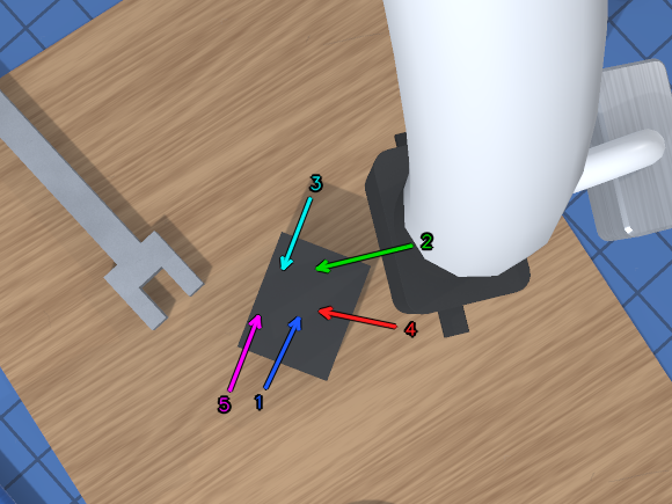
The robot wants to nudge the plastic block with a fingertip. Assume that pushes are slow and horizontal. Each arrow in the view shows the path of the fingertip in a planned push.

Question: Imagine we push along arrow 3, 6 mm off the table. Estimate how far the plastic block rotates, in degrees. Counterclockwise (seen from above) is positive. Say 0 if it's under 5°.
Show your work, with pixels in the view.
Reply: The push goes from (310, 198) to (283, 268).
In the view, it goes mostly down.
The center of mass is at (304, 306).
The push's line passes left of the center of mass.
Pushing down, left of the center of mass, turns it counterclockwise.
Answer: 27
